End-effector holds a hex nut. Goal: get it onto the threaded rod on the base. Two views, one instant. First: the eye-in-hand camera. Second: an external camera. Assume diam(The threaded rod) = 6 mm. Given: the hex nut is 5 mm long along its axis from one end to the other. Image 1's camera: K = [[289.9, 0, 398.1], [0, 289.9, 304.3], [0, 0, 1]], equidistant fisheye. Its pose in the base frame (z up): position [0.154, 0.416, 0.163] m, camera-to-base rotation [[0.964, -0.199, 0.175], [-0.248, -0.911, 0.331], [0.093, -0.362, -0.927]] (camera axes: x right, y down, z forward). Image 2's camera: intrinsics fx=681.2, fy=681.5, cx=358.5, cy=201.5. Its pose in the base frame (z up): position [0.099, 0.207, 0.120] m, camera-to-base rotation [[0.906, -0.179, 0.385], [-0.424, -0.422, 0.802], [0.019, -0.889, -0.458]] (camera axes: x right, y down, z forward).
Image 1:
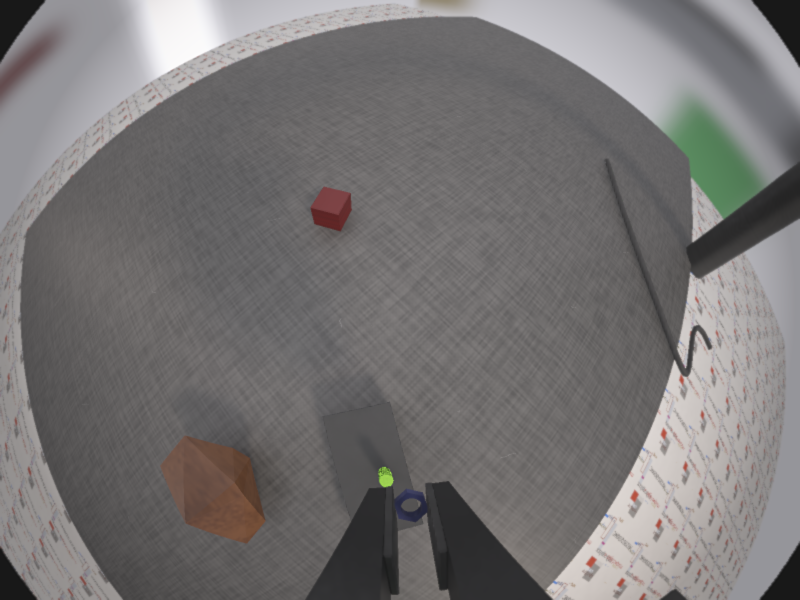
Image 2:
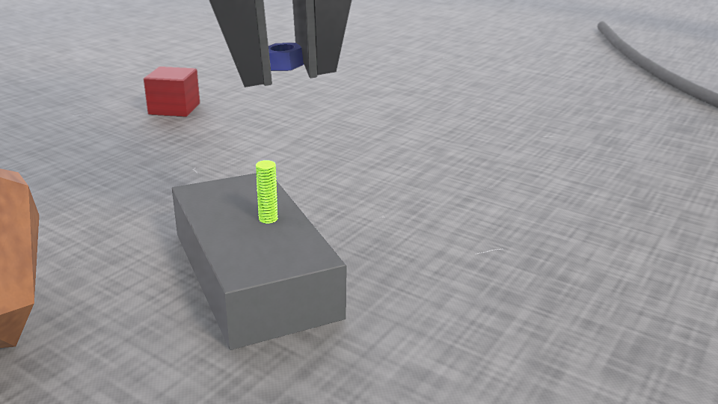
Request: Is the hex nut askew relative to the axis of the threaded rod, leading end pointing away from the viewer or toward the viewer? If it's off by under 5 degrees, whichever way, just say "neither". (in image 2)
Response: neither

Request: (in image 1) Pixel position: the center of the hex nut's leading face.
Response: (410, 502)

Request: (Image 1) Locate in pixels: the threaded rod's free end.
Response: (386, 480)

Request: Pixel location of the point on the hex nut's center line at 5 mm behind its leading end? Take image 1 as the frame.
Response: (411, 507)

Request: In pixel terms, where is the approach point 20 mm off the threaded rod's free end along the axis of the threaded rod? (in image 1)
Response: (389, 493)

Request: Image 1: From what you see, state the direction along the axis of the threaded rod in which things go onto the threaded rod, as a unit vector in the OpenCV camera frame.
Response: [-0.09, 0.36, 0.93]

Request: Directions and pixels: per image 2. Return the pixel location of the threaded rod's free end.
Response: (265, 164)

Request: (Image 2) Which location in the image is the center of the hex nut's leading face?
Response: (284, 65)

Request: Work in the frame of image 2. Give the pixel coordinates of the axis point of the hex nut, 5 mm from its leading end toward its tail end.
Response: (282, 48)

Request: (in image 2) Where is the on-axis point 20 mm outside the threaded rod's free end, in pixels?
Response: (262, 99)

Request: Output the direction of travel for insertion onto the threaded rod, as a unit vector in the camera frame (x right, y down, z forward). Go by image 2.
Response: [-0.02, 0.89, 0.46]

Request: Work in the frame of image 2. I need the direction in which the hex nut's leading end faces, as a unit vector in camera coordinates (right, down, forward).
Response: [0.05, 0.88, 0.48]

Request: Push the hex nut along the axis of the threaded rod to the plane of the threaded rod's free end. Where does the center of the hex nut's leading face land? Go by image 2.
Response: (287, 164)

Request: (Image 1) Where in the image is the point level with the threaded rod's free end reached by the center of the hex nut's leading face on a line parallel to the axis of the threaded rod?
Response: (401, 482)
